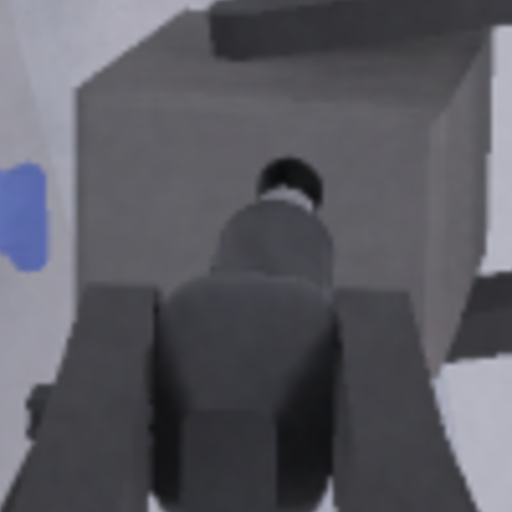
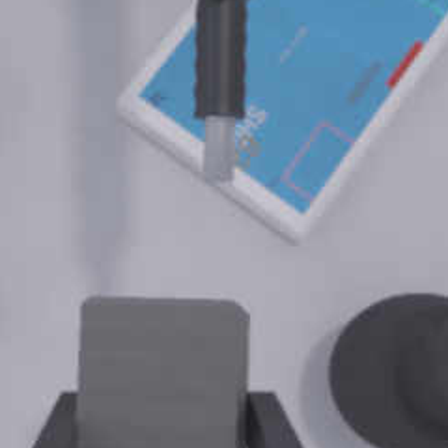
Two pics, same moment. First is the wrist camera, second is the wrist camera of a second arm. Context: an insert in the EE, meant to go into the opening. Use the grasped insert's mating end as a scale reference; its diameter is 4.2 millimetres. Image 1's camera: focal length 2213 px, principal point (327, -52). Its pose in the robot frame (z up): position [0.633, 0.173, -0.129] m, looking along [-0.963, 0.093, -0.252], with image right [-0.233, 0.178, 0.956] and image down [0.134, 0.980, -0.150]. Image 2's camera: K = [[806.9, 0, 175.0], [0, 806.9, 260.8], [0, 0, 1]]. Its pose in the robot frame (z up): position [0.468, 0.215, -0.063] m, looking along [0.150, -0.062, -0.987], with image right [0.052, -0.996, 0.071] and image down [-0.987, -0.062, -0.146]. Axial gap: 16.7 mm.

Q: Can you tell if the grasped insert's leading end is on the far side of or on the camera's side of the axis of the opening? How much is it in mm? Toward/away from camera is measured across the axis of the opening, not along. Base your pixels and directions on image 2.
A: 3.1 mm to the camera's side
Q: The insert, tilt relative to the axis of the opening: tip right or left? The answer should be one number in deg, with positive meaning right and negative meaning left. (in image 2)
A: +1
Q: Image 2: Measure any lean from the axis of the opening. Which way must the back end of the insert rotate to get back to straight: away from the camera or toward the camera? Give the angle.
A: Away from the camera, 8°
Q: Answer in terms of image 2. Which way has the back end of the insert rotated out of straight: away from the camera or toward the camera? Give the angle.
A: Toward the camera, 8°
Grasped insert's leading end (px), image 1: (284, 218)
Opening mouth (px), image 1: (289, 190)
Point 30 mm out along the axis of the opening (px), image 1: (192, 317)
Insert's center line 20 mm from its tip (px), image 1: (262, 314)
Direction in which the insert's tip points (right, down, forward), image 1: [0.04, -0.15, 0.99]
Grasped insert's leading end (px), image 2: (218, 181)
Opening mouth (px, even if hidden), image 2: (198, 302)
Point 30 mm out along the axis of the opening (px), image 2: (204, 94)
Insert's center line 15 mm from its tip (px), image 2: (220, 72)
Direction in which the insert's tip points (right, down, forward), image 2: [-0.01, 1.00, 0.04]
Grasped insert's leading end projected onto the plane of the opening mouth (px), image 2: (215, 301)
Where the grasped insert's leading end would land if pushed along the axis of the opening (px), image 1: (329, 157)
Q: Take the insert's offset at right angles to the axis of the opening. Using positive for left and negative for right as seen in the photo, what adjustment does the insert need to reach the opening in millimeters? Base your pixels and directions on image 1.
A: +2.9 mm
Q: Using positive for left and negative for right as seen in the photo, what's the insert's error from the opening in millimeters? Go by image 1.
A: -2.9 mm
